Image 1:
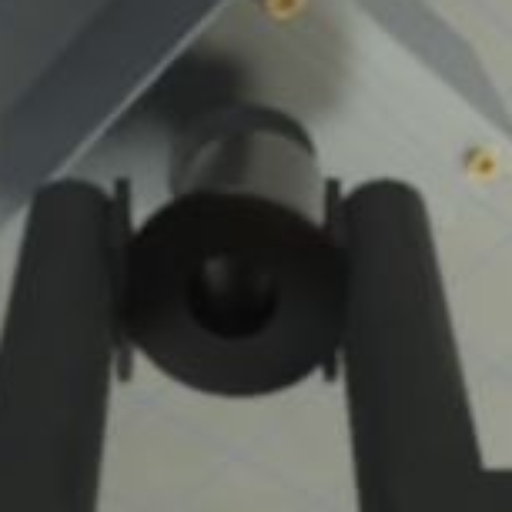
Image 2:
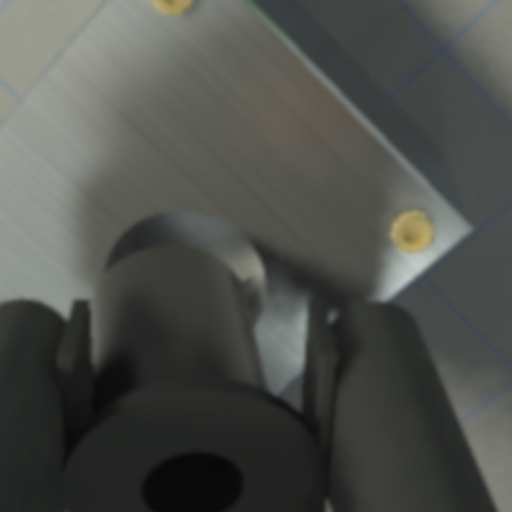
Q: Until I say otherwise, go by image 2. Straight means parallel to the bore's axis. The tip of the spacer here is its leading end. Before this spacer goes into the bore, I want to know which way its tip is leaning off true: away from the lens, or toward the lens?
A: Toward the lens

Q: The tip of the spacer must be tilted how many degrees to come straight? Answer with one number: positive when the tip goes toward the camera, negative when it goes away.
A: -8.7°

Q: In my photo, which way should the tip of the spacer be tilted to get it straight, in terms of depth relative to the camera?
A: Away from the camera

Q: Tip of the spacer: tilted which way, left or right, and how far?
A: 15.8° to the left

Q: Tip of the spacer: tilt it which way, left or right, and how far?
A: 15.8° to the right

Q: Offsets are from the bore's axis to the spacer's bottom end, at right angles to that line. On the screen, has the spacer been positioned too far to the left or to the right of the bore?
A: It has been positioned too far to the left.

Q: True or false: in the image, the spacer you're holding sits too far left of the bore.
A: True

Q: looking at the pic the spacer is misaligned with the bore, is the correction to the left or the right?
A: to the right
